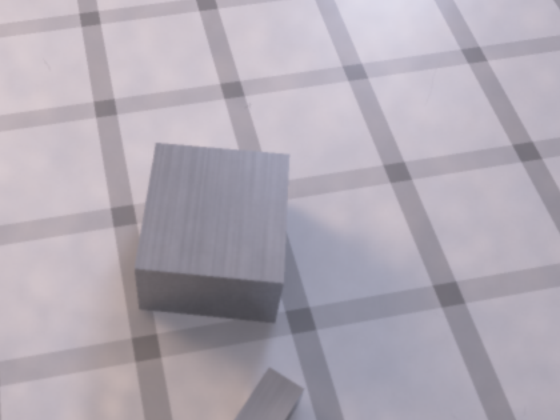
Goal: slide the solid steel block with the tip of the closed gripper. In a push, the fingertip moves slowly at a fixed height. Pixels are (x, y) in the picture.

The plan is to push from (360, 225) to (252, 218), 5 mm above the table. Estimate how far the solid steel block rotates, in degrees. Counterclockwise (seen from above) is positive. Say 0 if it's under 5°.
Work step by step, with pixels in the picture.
In the picture, it goes mostly left.
The center of mass is at (214, 231). Projected to the push's height, it's at (214, 243).
The push's line passes above the center of mass.
Pushing left, above the center of mass, turns it counterclockwise.
Answer: 26
